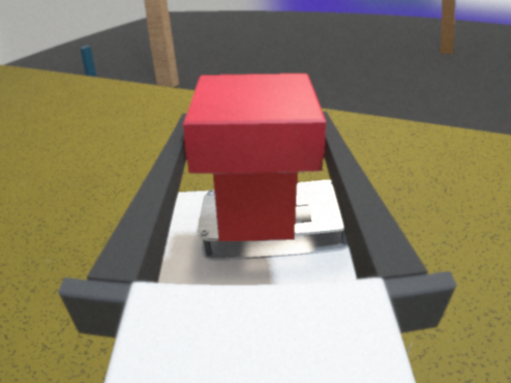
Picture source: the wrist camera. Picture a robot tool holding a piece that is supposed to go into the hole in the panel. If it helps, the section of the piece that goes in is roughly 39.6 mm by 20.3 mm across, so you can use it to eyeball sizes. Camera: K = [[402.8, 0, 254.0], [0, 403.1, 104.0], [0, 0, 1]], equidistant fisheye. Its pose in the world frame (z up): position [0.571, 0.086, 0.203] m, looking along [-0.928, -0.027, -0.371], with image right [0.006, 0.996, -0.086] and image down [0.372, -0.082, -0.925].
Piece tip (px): (256, 230)
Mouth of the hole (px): (280, 215)
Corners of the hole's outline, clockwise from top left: (250, 208), (308, 203), (312, 222), (250, 227)
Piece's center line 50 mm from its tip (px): (255, 150)
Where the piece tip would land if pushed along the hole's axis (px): (260, 263)
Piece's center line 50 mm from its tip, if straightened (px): (247, 149)
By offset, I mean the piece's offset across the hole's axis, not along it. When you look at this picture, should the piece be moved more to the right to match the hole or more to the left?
right
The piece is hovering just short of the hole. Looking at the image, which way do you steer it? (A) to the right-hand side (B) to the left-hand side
A
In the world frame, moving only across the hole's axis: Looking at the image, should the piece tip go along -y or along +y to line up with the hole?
+y
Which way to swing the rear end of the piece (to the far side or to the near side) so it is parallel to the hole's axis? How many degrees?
Far side, 1°
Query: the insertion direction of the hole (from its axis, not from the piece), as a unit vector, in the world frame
[0.00, 0.00, -1.00]
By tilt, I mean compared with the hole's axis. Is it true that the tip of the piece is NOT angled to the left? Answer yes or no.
no
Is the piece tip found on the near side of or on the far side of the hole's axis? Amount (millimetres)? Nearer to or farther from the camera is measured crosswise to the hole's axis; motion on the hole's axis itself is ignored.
Near side, 44.3 mm
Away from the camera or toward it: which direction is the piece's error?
Toward the camera.
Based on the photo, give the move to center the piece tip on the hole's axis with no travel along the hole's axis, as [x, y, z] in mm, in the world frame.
[-44.5, 14.4, 0.0]
